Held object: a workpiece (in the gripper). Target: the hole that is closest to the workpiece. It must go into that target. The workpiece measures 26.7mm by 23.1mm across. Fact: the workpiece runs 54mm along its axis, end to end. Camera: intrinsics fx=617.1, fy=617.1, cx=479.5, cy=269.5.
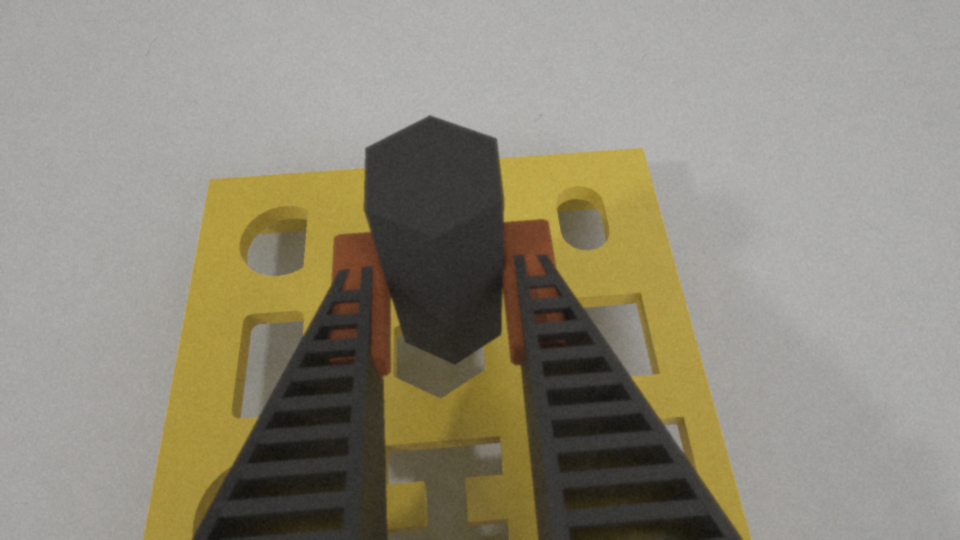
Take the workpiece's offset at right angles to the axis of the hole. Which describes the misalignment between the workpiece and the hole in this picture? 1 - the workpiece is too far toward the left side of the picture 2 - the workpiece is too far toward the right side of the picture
2

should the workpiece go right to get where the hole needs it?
no

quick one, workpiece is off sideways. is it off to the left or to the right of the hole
to the right

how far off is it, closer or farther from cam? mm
farther, 1.3 mm

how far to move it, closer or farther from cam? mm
closer, 1.3 mm
